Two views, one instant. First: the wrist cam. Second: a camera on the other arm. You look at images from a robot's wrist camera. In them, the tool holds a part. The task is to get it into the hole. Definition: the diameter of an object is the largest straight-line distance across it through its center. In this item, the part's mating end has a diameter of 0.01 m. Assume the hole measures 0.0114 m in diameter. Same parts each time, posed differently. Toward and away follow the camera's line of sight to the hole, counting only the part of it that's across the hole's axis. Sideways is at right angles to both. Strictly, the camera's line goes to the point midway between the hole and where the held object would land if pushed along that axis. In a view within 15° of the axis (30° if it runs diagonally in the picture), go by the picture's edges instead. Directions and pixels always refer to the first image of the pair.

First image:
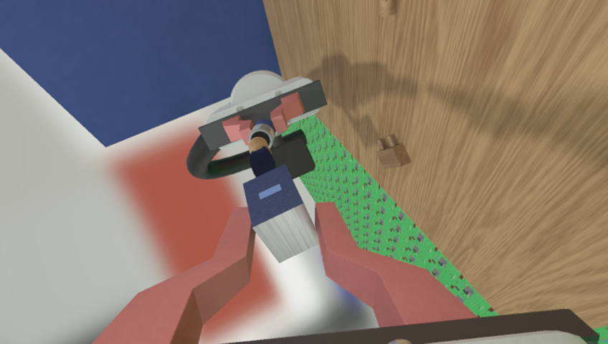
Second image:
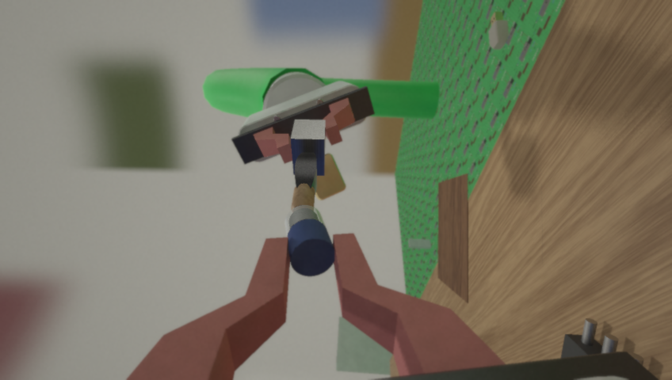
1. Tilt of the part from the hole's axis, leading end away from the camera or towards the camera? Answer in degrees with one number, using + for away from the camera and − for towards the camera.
-3
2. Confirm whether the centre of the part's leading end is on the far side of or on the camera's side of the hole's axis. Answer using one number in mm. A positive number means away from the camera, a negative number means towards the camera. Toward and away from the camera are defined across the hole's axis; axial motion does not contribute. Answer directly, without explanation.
-2.1
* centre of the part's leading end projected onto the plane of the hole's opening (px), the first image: (260, 136)
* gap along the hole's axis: 12.2 mm

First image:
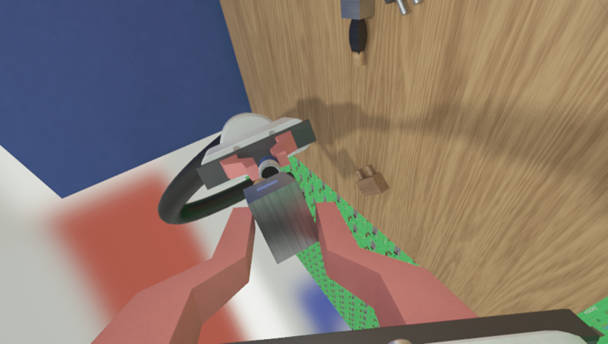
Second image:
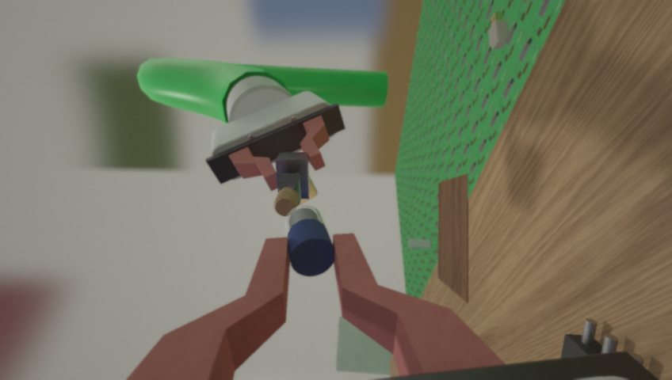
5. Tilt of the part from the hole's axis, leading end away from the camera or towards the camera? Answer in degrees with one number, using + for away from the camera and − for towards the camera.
7
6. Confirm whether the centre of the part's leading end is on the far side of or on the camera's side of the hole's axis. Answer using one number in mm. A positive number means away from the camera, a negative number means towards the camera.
1.7
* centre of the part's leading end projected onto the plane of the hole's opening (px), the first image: (261, 178)
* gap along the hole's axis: 14.0 mm

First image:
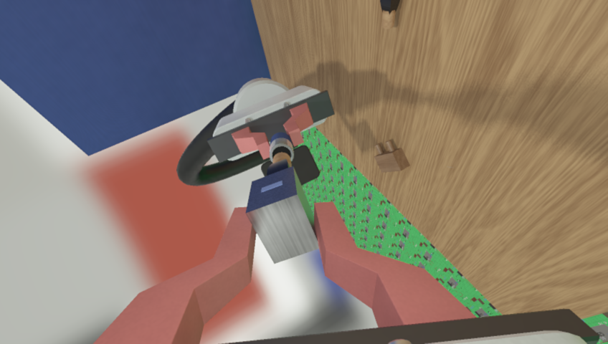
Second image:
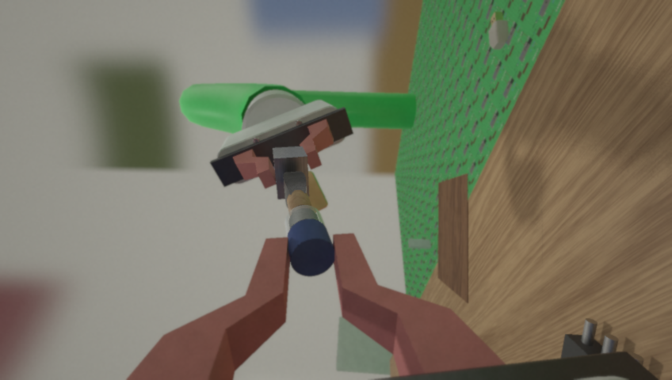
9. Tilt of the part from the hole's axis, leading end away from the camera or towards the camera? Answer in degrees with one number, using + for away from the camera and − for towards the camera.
0
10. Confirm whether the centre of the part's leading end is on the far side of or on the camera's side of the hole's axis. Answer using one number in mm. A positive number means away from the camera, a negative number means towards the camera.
0.0
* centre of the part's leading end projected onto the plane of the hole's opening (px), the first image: (281, 155)
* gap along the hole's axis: 6.5 mm

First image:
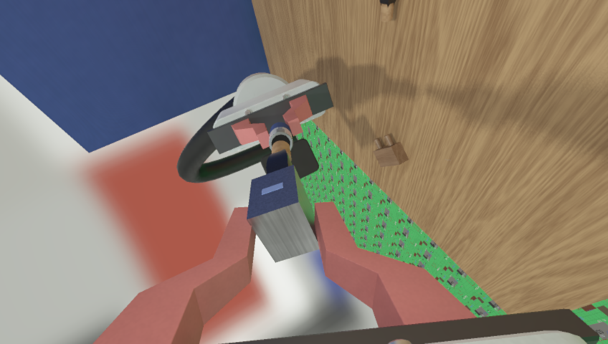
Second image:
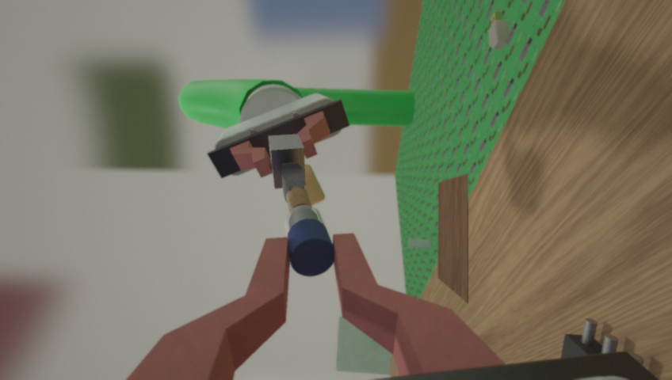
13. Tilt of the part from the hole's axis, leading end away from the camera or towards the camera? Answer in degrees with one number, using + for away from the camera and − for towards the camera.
-8
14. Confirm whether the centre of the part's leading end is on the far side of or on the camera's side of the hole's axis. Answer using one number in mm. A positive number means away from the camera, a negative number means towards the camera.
-1.9
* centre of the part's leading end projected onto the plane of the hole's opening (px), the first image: (280, 140)
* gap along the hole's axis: 12.1 mm

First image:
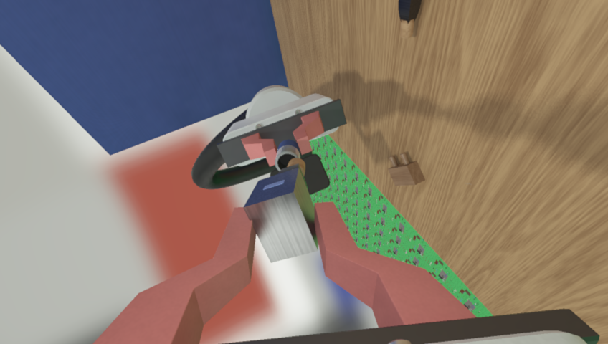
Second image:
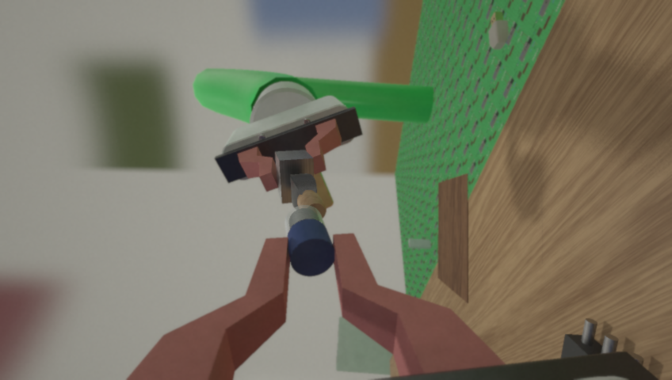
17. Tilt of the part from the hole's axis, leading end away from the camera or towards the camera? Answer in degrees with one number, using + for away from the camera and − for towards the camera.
2
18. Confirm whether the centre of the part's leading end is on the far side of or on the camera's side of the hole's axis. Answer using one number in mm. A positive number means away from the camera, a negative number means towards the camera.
0.7
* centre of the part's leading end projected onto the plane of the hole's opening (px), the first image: (297, 164)
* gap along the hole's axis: 0.5 mm

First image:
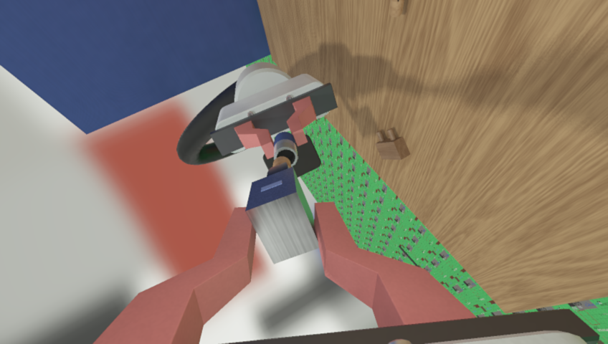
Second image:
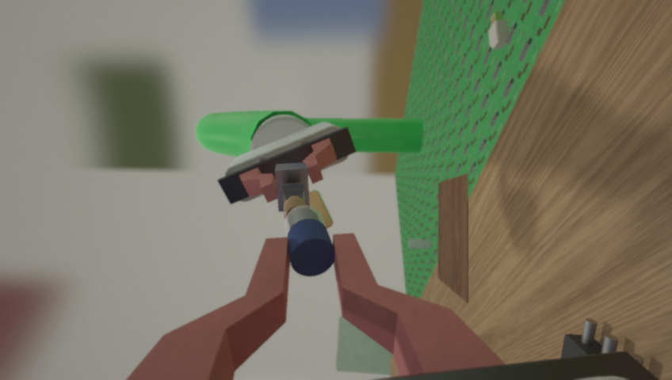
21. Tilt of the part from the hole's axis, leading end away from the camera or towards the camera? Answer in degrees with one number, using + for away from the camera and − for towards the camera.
9
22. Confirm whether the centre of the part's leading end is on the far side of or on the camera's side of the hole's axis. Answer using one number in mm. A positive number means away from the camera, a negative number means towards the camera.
-0.7
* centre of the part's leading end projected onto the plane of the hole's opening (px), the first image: (281, 157)
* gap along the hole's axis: 7.9 mm
